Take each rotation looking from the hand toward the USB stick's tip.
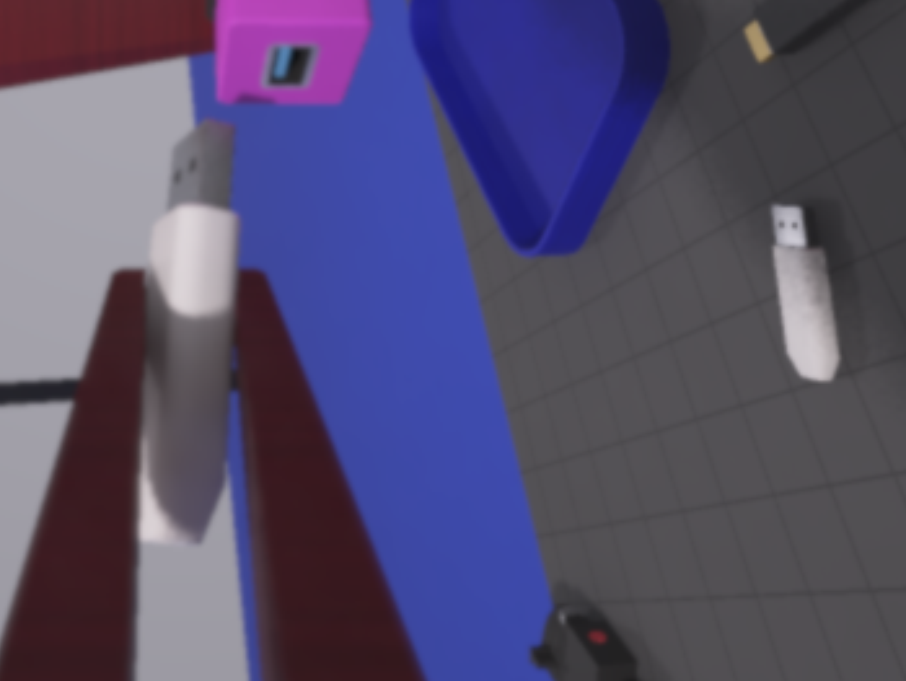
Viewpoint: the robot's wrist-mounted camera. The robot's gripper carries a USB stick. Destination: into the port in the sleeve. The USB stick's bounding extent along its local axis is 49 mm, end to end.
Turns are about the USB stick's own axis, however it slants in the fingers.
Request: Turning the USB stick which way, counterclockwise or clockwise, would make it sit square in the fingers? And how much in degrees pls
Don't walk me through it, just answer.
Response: 21.6° counterclockwise

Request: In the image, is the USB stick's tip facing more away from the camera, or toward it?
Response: Away
